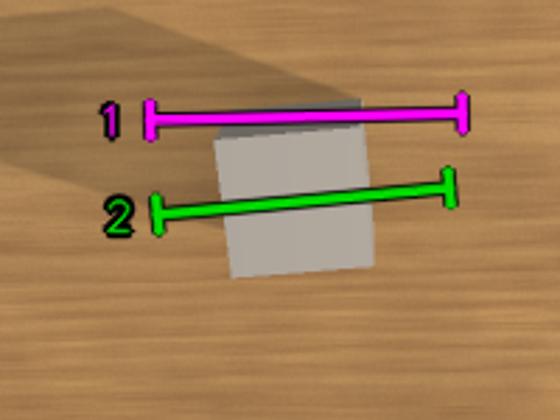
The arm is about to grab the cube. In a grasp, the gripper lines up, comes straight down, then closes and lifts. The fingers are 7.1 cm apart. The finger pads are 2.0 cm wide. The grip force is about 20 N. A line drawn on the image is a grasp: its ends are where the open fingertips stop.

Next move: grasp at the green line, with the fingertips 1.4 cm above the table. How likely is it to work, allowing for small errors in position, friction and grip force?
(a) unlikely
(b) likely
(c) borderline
b
